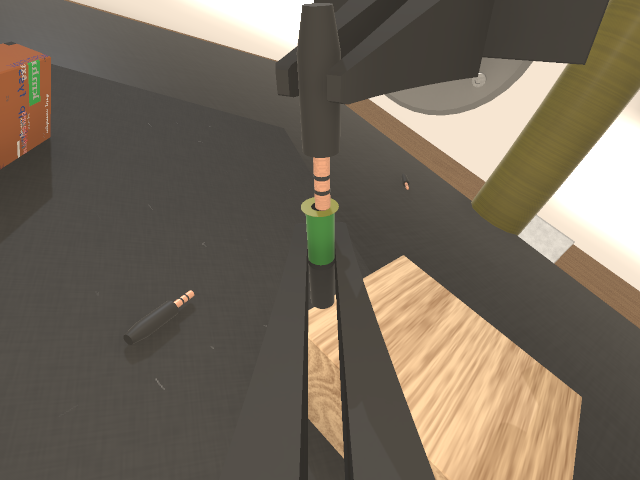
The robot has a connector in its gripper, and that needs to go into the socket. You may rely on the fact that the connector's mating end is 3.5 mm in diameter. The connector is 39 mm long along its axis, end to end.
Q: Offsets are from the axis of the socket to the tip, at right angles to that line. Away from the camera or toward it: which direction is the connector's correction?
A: Away from the camera.

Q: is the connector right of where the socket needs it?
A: yes

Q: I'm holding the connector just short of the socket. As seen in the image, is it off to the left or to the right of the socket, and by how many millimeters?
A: To the right, 0.7 mm
